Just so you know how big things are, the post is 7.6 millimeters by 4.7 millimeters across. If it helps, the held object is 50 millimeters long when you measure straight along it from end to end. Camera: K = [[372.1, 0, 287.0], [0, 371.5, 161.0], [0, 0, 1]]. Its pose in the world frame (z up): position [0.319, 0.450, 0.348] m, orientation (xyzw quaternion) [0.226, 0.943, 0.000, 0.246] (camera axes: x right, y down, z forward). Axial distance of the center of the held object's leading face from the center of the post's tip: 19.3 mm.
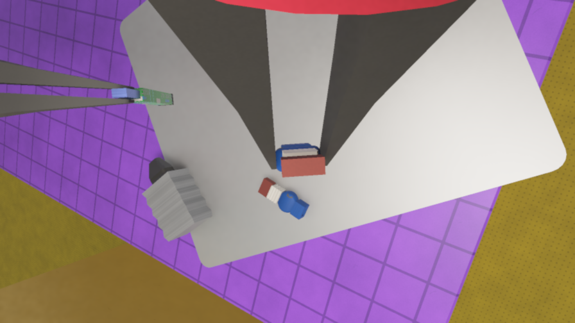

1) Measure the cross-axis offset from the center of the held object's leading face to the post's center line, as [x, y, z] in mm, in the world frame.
[54.1, -65.3, 47.1]
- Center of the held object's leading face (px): x=295, y=154
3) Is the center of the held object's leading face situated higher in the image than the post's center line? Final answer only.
No
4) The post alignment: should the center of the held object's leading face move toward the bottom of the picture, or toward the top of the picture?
Up
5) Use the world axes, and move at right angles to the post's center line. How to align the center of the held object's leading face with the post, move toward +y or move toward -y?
-y
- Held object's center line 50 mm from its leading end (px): x=303, y=167
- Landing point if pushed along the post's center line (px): x=292, y=151
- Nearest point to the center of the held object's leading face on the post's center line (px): x=103, y=90
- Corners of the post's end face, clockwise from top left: x=111, y=88, x=126, y=88, x=127, y=97, x=112, y=97
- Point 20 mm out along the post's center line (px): x=102, y=90
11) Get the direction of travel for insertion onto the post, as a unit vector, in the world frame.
[0.45, -0.25, -0.86]
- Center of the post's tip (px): x=119, y=93
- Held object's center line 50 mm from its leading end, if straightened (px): x=306, y=169
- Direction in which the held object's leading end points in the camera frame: [-0.03, -0.11, 0.99]
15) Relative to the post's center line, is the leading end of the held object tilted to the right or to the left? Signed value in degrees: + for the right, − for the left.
1
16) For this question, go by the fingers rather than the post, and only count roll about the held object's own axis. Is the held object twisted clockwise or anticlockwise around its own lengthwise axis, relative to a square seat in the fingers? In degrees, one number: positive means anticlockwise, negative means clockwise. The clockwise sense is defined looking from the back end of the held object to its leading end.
0
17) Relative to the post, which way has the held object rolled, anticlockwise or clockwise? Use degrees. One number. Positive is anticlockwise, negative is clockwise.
0
